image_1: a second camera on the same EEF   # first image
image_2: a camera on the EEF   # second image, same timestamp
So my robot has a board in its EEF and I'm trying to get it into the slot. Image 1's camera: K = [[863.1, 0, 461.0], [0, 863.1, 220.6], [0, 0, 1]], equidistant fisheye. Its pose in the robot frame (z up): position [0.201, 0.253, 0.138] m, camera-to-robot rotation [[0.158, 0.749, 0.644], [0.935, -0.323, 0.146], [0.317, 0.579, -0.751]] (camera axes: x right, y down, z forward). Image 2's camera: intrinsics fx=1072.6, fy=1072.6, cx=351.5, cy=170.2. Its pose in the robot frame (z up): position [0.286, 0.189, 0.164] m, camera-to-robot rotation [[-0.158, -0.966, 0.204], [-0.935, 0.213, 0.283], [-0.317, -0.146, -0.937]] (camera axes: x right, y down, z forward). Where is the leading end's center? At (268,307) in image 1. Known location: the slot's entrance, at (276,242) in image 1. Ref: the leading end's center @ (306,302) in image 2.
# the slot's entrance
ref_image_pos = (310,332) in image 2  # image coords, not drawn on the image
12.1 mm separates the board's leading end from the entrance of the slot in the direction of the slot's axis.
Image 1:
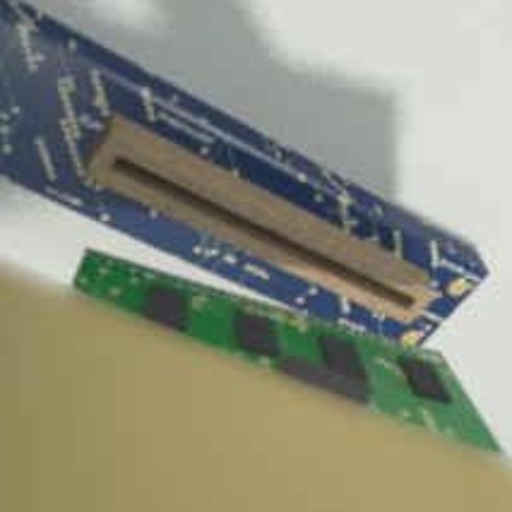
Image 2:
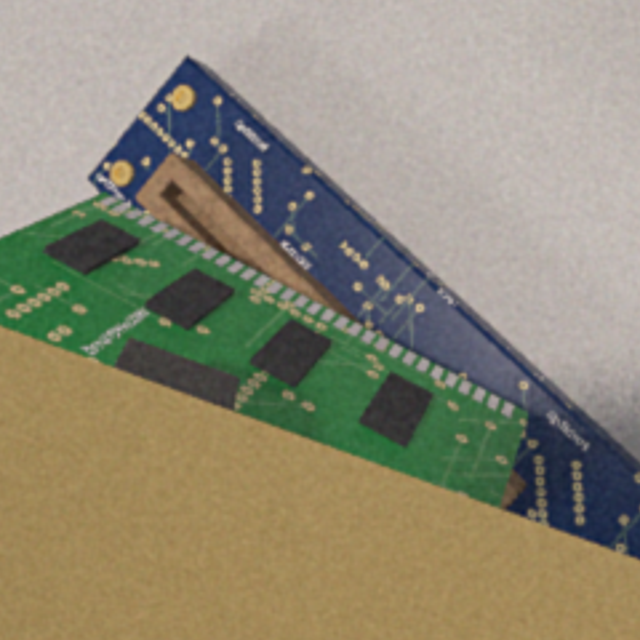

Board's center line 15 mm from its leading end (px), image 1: (275,343)
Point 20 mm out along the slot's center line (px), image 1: (295,316)
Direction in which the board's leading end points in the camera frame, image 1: [-0.28, -0.28, 0.92]
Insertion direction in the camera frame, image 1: [-0.32, -0.58, 0.75]
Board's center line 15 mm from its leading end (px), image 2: (266,341)
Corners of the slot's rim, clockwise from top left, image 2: (171,179), (486,491), (471,508), (158,194)
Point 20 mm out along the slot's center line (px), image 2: (255,331)
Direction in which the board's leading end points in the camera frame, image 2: [0.28, -0.20, 0.94]
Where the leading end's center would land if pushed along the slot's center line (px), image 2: (336,305)
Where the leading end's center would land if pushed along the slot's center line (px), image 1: (258,263)
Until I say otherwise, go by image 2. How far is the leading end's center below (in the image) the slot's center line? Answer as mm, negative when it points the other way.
-4.1
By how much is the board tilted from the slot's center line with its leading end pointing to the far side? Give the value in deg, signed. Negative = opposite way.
2
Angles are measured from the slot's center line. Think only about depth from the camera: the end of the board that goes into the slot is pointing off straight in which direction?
Away from the camera
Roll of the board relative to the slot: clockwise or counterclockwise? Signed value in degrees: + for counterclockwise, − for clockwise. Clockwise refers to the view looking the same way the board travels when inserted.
13
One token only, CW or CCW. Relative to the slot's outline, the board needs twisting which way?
CW
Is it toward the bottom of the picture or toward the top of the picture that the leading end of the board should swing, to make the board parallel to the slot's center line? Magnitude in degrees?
Down, 20 deg
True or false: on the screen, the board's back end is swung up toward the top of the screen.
False
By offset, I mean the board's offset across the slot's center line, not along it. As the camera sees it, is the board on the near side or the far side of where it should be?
the near side
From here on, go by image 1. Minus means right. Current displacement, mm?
4.1 mm
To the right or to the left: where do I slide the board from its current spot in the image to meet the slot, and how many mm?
To the right, 4.1 mm
